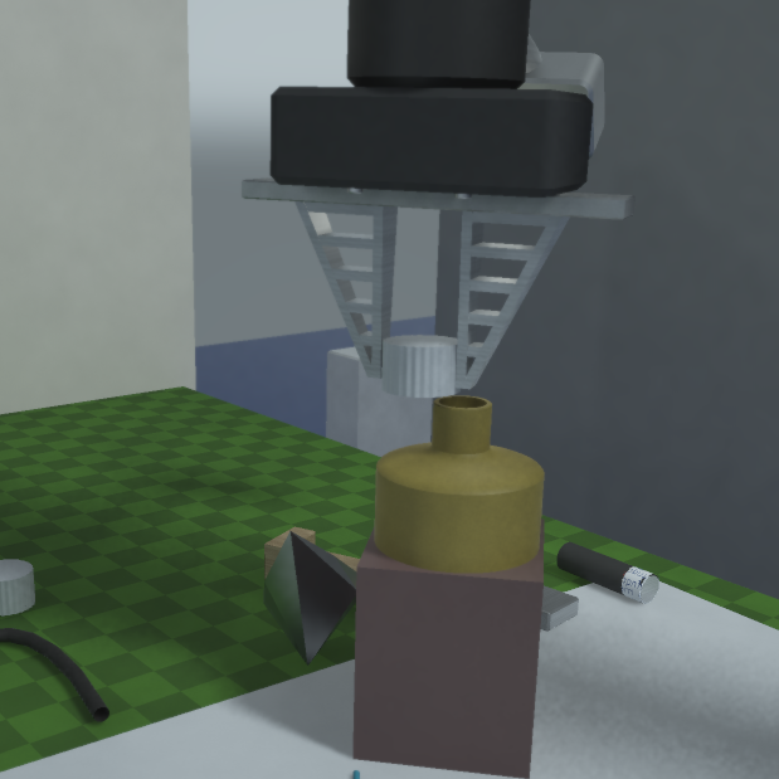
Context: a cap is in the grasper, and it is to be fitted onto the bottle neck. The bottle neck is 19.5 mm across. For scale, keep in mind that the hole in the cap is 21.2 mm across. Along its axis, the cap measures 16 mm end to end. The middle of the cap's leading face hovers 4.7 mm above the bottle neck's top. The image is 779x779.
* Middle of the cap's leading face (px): (421, 389)
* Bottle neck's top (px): (462, 402)
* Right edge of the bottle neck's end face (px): (492, 403)
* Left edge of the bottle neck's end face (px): (433, 401)
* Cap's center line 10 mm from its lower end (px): (421, 359)
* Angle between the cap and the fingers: 3°
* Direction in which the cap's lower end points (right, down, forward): [0.00, 0.97, 0.25]
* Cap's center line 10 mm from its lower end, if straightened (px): (422, 359)
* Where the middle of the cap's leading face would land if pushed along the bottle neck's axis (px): (420, 403)
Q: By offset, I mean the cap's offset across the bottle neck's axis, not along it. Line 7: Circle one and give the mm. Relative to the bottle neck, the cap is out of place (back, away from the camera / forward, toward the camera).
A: Forward, toward the camera, 4.0 mm
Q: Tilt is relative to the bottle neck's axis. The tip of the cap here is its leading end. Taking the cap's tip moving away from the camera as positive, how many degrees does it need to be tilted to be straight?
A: 2°
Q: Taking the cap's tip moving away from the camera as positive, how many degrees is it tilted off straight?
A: -2°
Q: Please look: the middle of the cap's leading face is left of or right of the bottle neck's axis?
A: Left
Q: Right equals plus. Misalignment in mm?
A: -13.8 mm
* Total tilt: 2°
